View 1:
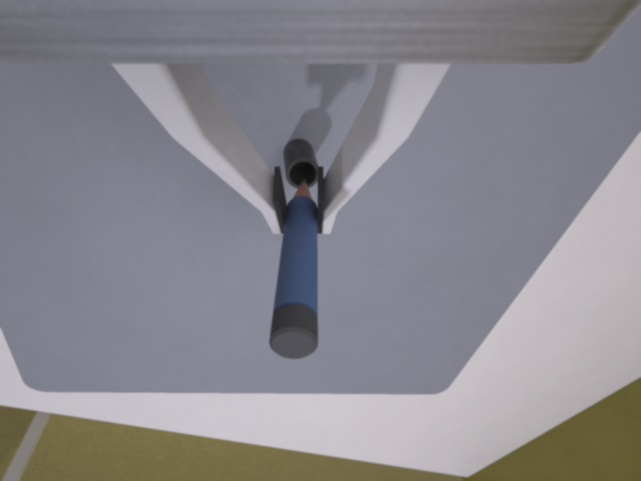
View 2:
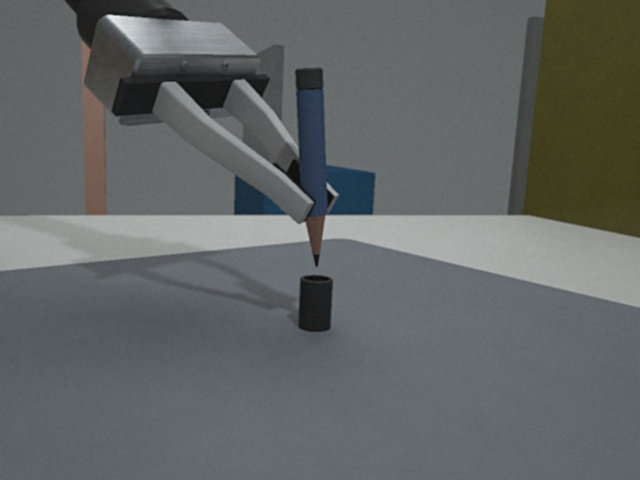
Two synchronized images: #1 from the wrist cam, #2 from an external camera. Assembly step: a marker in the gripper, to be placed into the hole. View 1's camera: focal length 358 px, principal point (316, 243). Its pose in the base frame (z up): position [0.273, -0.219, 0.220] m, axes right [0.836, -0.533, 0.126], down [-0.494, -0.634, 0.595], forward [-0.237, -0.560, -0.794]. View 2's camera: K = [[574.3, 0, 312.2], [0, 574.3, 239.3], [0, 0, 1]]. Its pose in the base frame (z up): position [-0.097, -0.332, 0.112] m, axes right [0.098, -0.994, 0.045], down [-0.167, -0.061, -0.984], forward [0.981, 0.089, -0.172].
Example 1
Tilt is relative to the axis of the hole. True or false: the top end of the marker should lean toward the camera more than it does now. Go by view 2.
False

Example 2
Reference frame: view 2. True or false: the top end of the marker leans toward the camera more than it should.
True

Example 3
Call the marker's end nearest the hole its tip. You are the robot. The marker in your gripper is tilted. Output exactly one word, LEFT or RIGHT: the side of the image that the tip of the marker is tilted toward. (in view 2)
RIGHT

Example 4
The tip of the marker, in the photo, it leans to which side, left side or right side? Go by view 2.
right

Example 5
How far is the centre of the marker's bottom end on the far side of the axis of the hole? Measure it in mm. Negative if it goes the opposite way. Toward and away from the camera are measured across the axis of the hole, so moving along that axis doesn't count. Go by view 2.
-0.1

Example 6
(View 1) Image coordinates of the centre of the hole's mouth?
(303, 174)

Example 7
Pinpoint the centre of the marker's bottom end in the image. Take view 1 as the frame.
(303, 179)

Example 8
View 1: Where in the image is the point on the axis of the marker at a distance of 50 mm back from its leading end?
(300, 229)

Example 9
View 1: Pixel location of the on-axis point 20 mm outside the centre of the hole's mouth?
(306, 190)

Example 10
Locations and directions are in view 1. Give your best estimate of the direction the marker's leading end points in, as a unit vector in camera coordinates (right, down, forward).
[0.00, -0.59, 0.80]

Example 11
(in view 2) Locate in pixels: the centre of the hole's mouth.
(316, 278)

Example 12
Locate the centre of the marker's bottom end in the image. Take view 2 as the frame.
(316, 266)

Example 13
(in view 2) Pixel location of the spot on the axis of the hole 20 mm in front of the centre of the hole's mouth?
(318, 245)

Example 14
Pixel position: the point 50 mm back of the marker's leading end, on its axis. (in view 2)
(313, 183)

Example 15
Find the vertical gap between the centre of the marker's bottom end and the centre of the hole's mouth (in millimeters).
7.4 mm

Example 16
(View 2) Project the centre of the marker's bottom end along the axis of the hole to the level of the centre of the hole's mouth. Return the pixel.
(316, 278)

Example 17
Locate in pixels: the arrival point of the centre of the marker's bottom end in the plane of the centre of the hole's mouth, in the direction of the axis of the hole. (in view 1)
(302, 174)
